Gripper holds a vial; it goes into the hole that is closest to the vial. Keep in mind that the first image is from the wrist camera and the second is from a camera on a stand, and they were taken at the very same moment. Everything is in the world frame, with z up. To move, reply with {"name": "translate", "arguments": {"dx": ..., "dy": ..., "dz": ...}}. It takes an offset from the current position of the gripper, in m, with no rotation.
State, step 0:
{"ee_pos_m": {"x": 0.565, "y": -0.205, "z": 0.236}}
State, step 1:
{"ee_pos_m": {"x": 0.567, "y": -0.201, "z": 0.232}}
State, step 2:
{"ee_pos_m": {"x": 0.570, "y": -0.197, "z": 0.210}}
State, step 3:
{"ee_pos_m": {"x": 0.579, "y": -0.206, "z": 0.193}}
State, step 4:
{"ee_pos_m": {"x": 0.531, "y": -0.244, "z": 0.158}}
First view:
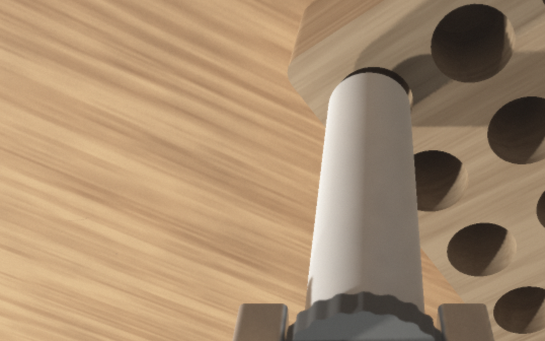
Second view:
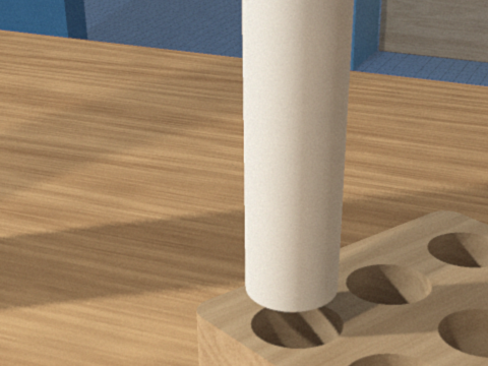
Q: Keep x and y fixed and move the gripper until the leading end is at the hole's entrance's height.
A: {"name": "translate", "arguments": {"dx": 0.000, "dy": 0.000, "dz": -0.010}}

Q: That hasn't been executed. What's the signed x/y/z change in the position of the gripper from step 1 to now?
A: {"x": -0.036, "y": -0.043, "z": -0.074}
